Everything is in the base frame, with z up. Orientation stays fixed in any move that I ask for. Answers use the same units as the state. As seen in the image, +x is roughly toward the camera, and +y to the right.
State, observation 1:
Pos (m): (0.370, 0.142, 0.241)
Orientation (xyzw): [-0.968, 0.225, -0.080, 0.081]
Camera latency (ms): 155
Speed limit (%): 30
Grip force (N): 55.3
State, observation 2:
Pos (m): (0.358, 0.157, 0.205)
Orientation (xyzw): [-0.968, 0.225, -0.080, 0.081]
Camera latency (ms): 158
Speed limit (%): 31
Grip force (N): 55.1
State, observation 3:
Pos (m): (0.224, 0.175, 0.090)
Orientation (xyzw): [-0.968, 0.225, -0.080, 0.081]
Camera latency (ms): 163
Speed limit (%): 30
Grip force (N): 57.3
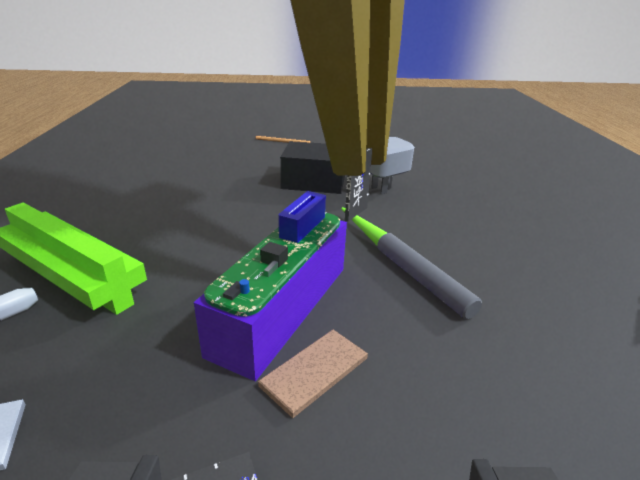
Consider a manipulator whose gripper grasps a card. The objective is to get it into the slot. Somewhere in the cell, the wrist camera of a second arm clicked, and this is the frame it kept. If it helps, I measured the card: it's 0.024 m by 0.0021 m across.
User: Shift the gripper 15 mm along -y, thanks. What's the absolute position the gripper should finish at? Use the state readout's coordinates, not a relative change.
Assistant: (0.224, 0.160, 0.090)

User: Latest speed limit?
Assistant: 30%

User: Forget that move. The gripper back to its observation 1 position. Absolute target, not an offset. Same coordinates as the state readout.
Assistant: (0.370, 0.142, 0.241)
